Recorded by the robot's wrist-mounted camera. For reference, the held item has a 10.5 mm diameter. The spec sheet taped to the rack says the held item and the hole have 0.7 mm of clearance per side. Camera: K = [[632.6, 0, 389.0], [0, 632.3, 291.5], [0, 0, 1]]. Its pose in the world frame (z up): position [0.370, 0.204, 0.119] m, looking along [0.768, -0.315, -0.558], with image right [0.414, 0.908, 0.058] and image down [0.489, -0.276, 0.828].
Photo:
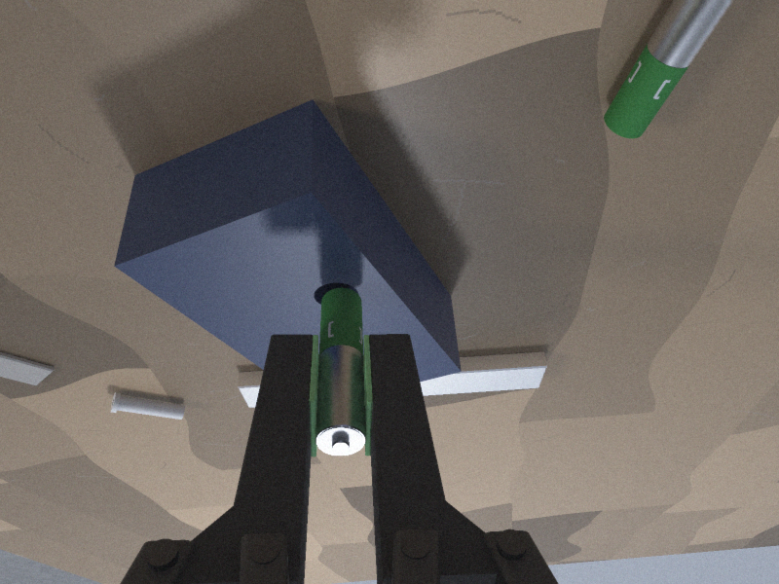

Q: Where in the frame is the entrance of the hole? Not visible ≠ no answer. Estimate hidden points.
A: (336, 295)
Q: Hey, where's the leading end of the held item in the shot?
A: (341, 302)
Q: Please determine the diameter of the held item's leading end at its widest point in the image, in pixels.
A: 39
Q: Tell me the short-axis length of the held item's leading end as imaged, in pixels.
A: 29
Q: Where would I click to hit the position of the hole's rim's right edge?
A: (358, 295)
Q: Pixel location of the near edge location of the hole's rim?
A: (336, 282)
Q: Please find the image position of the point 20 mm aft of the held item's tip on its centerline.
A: (341, 358)
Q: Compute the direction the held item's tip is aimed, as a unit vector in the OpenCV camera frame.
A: [-0.05, -0.65, 0.76]
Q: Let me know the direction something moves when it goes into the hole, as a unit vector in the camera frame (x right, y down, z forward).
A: [-0.06, -0.83, 0.56]
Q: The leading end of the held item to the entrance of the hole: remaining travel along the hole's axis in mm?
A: 4 mm
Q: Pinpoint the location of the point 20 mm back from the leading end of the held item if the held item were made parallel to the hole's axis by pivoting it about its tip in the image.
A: (343, 371)
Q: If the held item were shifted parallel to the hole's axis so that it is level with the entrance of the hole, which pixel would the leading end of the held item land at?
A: (341, 290)
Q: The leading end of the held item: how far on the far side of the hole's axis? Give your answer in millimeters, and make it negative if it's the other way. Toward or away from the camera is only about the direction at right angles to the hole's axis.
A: -2
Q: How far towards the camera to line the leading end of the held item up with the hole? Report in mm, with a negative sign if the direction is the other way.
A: -2
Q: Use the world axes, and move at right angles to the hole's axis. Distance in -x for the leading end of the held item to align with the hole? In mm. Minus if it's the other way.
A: -2
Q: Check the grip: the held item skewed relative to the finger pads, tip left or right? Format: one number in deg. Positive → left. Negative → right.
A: 0
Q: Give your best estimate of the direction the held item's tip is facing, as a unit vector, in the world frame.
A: [0.25, -0.11, -0.96]
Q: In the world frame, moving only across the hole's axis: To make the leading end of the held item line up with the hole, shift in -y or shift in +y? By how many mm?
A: 2 mm -y
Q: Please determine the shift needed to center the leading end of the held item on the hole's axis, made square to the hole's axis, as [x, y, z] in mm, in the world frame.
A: [1.5, -2.4, 0.0]
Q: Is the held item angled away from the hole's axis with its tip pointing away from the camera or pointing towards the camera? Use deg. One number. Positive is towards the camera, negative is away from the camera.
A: -16
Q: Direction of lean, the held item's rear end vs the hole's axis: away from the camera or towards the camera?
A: towards
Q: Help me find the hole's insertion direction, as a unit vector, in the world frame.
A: [0.00, 0.00, -1.00]
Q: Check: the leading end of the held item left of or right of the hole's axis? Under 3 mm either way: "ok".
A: ok
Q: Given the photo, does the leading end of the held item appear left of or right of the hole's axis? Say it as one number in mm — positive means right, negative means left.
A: 1
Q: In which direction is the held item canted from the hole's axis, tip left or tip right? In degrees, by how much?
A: 1° right
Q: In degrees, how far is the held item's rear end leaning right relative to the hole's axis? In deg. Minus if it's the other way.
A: -1
